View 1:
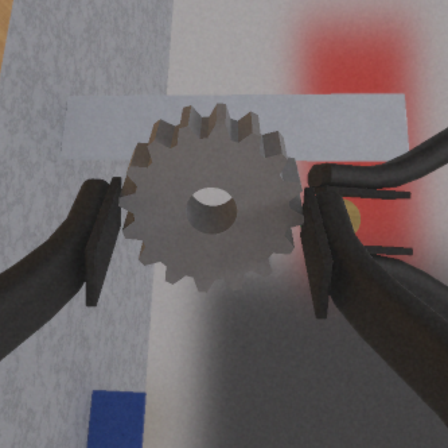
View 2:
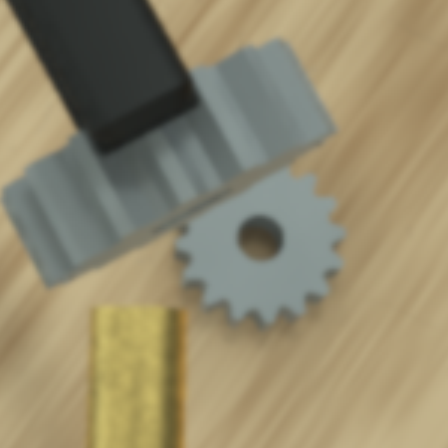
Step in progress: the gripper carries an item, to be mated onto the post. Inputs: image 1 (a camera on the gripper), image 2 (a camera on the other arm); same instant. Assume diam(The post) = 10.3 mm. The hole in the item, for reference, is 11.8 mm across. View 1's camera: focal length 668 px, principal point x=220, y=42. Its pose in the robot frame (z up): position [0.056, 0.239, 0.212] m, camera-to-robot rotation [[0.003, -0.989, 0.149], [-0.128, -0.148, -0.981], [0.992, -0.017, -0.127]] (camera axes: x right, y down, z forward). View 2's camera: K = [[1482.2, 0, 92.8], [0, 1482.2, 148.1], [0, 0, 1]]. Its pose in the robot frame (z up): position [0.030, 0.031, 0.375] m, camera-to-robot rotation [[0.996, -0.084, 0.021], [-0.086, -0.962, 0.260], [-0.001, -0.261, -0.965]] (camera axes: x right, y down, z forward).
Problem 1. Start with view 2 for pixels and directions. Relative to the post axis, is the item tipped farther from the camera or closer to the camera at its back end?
Closer
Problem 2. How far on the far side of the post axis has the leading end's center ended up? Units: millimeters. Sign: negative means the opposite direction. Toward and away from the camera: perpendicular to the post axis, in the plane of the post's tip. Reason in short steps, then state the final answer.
Leading end at x=192, y=210, post at x=138, y=310
Gap along the axis ≈ 15.9 mm
Pushed straight on, it lands at x=190, y=334
Its miss has a component of 22.6 px farther from the camera
Scale that way ≈ 0.68 px/mm
Offset = 22.6 / 0.68 = 33.2 mm
So: +33.2
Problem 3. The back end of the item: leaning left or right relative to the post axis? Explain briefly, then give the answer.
Leading end at x=192, y=210
10 mm back along its center line: x=155, y=143
If it were straight, that would be at x=194, y=134
The difference has a component of 38.5 px left
At about 7.7 px/mm, that's 38.5 / 7.7 = 5.0 mm
Its back end leans asin(5.0 / 10) = 30° that way, so its leading end points right
So: Left
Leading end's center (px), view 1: x=212, y=184
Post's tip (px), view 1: x=341, y=218
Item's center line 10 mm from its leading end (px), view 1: x=211, y=203
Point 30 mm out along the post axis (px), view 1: x=356, y=216
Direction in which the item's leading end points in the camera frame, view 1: [0.01, -0.25, 0.97]
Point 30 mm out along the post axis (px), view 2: x=146, y=34
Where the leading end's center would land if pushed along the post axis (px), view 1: x=216, y=187
